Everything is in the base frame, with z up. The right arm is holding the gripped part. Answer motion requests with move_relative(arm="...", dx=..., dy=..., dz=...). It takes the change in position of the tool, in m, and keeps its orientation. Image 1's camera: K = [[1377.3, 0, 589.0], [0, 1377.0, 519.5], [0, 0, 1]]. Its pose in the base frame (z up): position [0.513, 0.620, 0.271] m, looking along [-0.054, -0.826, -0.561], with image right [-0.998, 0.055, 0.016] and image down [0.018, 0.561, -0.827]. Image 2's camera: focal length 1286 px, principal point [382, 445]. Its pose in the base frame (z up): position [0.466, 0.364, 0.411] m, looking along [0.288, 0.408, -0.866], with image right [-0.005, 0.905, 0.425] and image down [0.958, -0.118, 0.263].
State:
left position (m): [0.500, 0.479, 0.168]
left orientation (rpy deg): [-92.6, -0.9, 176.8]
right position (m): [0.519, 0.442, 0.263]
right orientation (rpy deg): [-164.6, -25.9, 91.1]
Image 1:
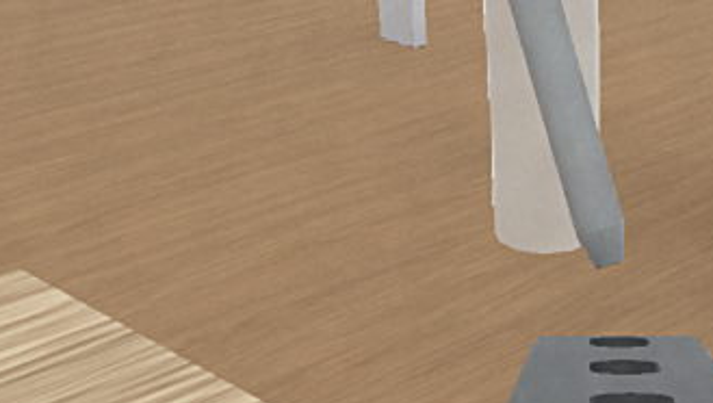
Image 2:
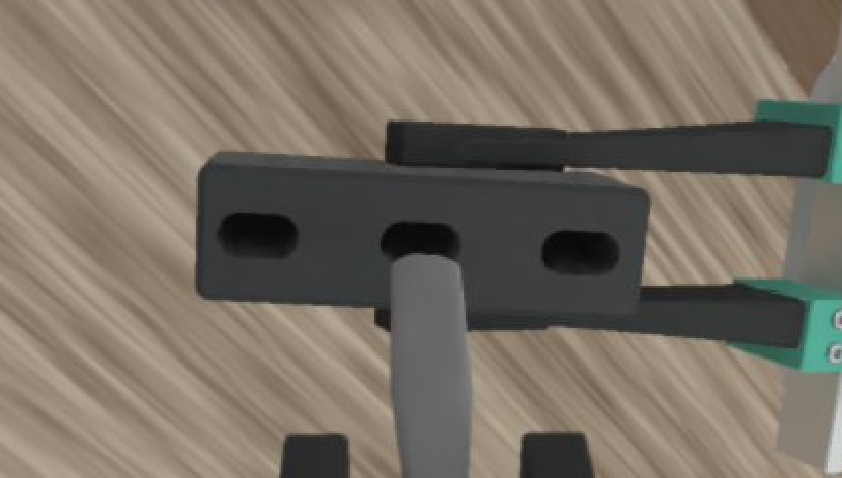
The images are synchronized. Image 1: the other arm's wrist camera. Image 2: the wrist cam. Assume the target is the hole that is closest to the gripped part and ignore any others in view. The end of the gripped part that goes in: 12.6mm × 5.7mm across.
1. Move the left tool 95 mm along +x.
move_relative(arm="left", dx=0.095, dy=0.000, dz=0.000)
